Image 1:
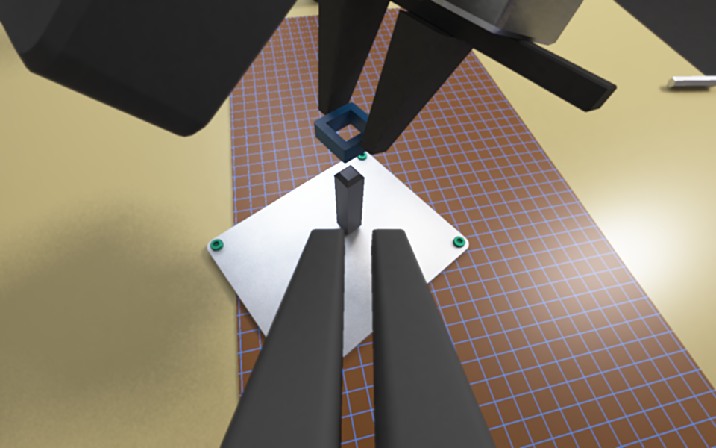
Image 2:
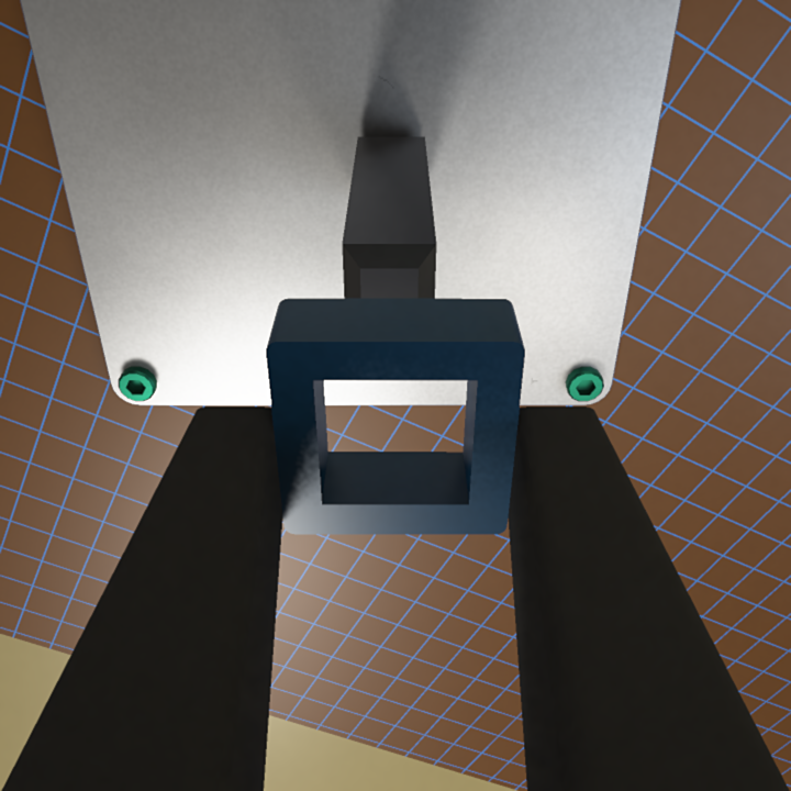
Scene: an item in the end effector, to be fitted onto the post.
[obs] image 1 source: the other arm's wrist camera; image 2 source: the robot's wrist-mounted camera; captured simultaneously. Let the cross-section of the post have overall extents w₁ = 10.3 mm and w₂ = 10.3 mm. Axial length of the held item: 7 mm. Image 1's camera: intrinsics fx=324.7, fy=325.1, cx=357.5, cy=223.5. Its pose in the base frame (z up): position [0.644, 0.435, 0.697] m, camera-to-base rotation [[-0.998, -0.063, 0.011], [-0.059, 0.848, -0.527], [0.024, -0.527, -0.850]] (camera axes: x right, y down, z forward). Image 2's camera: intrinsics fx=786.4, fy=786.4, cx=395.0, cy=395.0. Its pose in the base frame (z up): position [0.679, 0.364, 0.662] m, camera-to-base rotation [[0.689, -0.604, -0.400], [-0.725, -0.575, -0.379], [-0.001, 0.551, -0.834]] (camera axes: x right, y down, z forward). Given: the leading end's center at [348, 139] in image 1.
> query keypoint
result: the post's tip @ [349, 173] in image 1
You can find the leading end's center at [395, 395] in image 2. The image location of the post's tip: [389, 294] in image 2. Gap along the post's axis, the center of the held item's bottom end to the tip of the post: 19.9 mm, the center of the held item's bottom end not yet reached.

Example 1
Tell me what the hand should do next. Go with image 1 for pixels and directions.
It's lined up and straight, so slide it straight on.
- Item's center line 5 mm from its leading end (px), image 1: [348, 129]
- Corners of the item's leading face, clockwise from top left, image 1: [314, 136], [351, 116], [382, 142], [344, 165]
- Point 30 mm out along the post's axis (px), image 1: [349, 120]
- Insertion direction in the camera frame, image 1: [-0.02, 0.53, 0.85]
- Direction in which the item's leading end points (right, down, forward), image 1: [-0.03, 0.53, 0.85]
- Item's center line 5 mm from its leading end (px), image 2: [395, 428]
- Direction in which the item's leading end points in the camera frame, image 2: [0.00, -0.55, 0.83]
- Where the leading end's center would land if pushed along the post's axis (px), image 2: [395, 296]
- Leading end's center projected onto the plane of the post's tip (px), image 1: [348, 172]
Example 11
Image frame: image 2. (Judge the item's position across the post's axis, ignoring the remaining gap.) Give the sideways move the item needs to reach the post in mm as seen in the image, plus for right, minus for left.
-0.7 mm
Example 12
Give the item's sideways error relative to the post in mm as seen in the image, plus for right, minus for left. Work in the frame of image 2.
+0.7 mm
